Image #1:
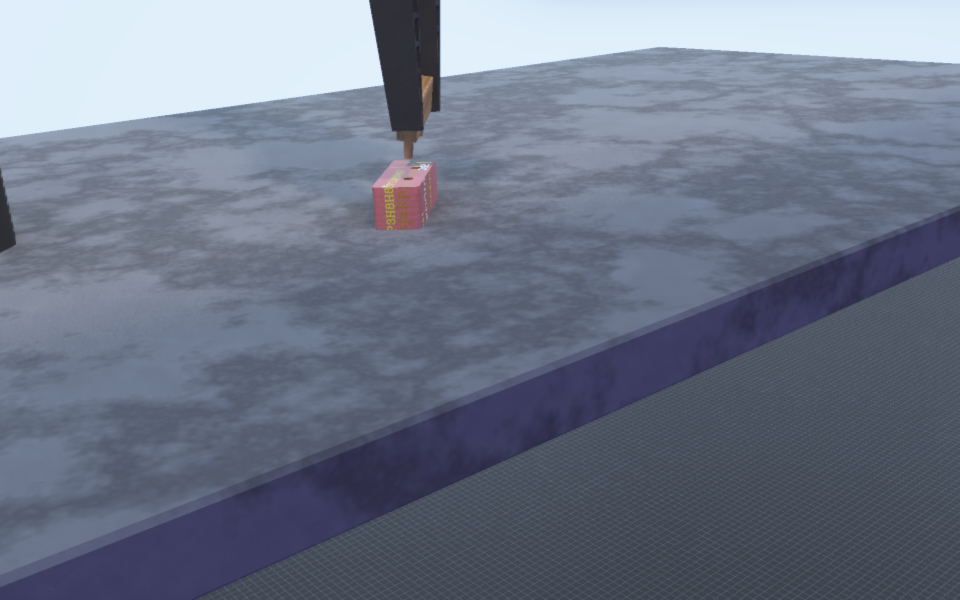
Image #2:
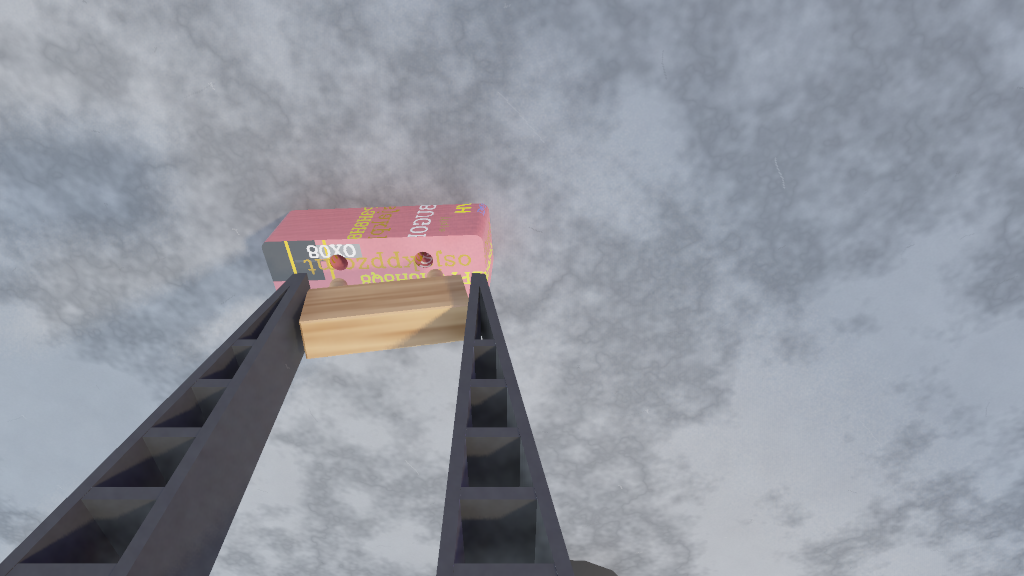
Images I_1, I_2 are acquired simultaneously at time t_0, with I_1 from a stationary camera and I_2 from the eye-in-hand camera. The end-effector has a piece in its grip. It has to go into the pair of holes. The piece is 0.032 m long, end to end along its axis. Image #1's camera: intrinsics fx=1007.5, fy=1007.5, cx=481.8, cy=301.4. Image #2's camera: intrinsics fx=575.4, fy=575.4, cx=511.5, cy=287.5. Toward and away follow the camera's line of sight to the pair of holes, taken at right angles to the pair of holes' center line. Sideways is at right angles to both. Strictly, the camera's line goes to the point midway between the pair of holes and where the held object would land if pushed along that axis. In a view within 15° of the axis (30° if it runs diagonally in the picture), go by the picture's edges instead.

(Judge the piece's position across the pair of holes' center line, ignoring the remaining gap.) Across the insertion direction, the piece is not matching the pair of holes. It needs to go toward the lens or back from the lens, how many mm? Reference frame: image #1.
Back from the lens, 6.8 mm.

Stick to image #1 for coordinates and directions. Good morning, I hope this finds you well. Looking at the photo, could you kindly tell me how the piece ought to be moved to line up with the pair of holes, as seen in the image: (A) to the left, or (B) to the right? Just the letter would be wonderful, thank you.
A

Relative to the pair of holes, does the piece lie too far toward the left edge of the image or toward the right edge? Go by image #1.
It lies too far toward the right edge.

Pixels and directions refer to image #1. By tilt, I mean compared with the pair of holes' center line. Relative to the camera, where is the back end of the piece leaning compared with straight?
Toward the camera

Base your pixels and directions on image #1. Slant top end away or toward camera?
away

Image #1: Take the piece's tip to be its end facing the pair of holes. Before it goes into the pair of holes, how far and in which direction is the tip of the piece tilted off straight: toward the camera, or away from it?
16° away from the camera

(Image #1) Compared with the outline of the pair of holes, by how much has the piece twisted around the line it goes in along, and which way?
Clockwise, 3°.

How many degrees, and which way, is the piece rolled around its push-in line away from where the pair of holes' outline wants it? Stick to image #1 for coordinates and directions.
3° clockwise.

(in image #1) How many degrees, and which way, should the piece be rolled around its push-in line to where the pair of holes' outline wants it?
3° counterclockwise.

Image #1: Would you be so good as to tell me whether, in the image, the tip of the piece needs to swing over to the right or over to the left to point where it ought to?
It needs to swing 6° over to the right.

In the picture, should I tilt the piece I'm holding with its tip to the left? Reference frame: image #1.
No
